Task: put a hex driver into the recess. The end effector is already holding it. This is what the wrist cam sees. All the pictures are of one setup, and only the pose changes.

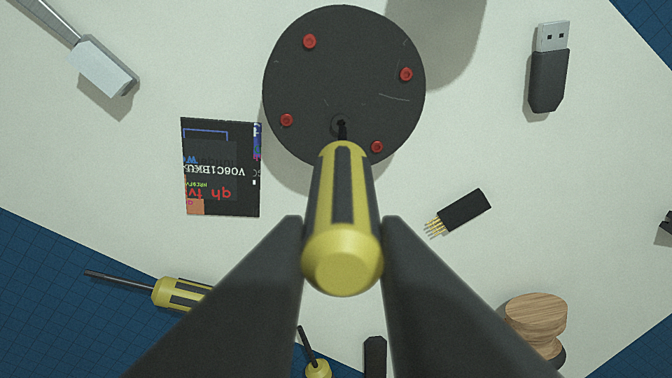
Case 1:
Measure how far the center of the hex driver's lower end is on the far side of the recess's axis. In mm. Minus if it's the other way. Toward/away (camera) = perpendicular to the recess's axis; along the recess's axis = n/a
0.0
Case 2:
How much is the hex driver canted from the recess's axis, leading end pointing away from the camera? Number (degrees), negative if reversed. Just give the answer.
3
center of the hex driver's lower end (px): (342, 128)
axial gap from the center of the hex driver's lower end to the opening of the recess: 6.0 mm

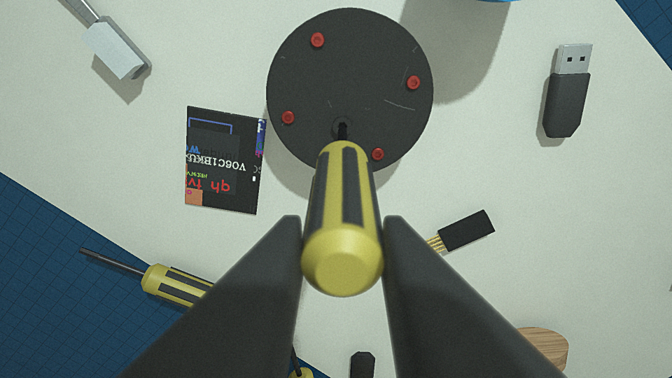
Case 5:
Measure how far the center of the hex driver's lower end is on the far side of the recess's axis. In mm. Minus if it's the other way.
0.0
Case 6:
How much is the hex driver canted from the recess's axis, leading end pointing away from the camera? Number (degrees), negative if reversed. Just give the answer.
0
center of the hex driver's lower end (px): (342, 128)
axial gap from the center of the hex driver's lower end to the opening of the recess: 2.6 mm

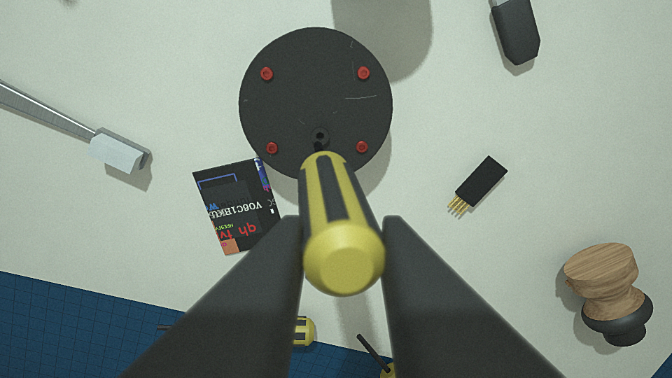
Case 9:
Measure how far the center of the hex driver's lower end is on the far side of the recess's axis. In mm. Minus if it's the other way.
-0.8
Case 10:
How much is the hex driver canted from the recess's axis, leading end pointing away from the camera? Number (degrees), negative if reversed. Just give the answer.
3
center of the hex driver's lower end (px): (317, 144)
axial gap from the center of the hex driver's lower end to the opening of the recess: 14.3 mm

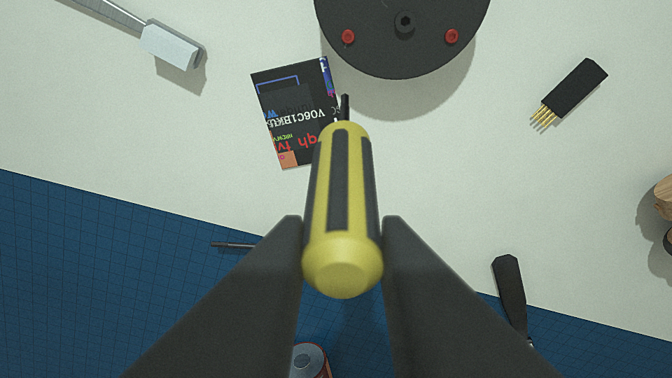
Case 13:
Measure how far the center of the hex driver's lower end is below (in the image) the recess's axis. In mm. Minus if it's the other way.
25.1
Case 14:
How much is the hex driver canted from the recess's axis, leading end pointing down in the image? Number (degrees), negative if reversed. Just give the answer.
-4
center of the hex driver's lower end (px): (344, 97)
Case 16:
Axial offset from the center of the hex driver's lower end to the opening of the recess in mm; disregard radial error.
Can't tell exactly when looking along the axis: about 7 to 24 mm. A look from the side would help.

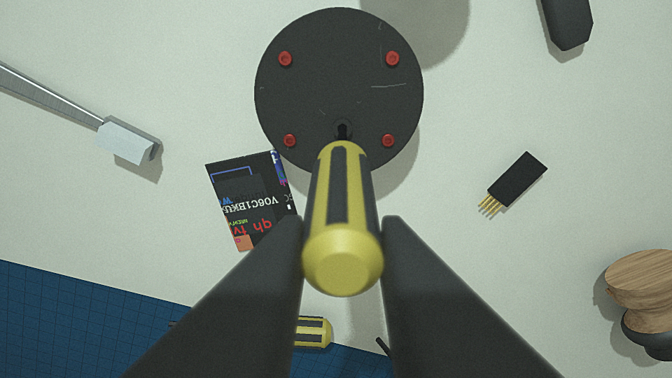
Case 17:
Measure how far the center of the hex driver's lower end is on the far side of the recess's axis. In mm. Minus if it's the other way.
0.0
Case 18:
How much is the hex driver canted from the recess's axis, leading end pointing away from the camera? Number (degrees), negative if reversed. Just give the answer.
0
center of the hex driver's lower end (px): (342, 128)
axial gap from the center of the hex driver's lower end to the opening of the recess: 0.1 mm

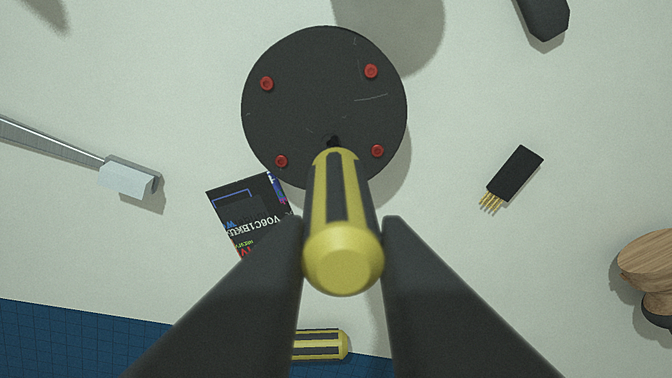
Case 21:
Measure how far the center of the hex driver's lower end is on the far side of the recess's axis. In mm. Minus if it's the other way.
-2.5
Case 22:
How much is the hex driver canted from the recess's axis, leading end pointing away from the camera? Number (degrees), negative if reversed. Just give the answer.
2
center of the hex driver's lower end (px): (334, 139)
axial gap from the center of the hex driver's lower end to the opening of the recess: 0.2 mm

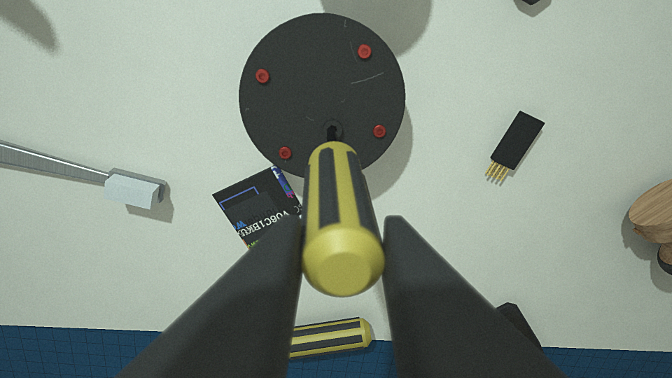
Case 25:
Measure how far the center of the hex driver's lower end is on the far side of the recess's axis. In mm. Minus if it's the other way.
-0.8
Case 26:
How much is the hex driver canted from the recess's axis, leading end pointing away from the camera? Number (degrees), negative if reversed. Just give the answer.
0
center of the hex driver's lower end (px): (330, 130)
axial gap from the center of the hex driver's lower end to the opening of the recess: 2.5 mm

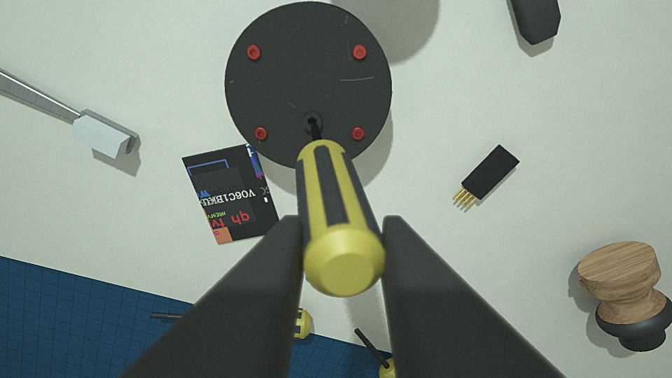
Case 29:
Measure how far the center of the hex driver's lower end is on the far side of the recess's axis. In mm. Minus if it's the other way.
0.7
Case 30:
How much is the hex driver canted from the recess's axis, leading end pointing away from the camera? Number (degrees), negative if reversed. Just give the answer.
2
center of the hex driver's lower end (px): (314, 127)
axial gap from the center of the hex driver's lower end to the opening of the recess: 3.8 mm
